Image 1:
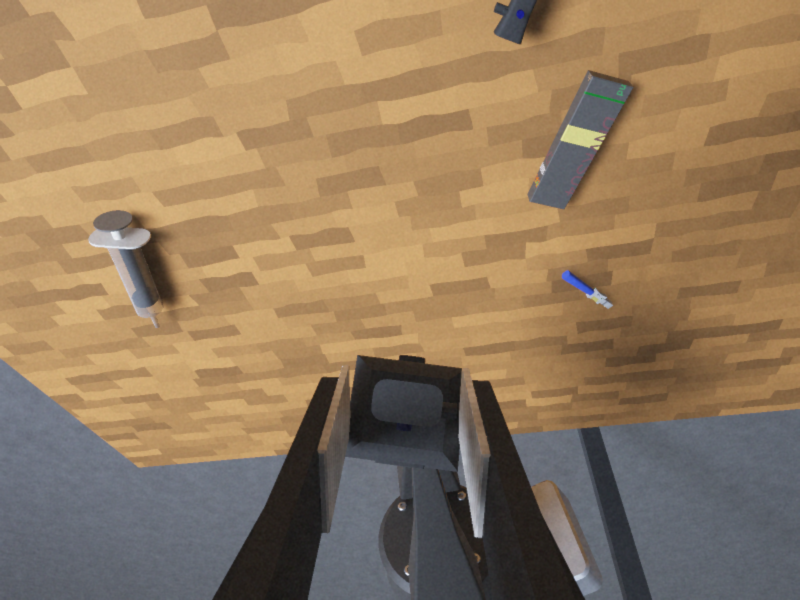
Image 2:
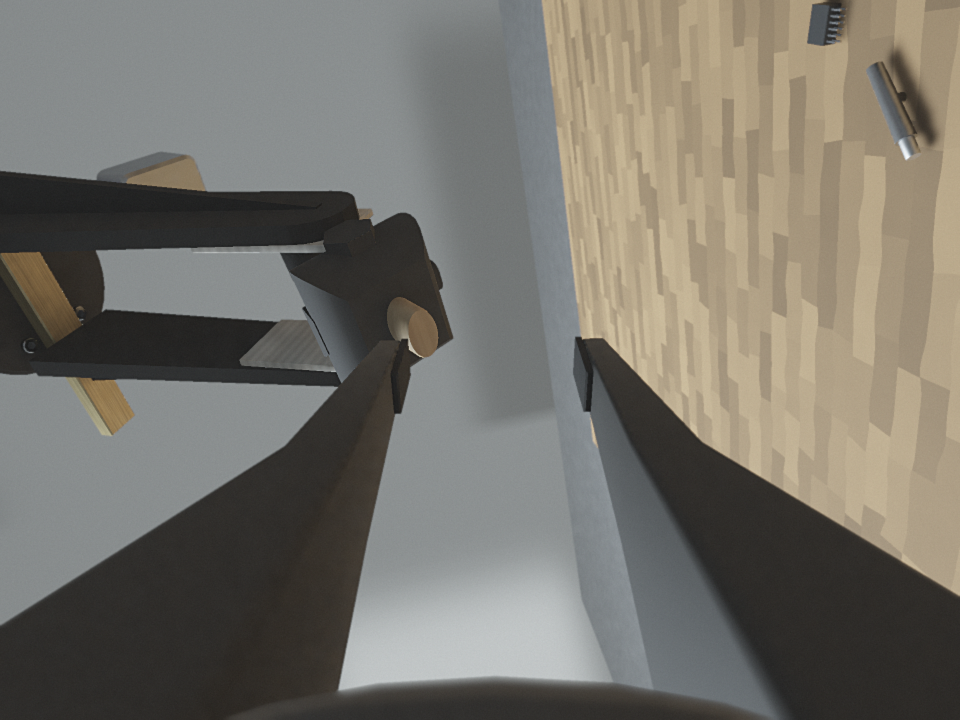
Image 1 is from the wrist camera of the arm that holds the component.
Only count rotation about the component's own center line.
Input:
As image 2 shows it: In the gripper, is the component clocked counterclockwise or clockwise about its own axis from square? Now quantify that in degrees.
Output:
6 degrees counterclockwise
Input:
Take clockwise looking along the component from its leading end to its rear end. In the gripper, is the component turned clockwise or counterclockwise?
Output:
Counterclockwise
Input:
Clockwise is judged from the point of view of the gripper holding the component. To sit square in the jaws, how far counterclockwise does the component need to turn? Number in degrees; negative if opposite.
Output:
6
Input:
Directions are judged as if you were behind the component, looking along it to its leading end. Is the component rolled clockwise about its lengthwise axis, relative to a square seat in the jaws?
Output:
Yes
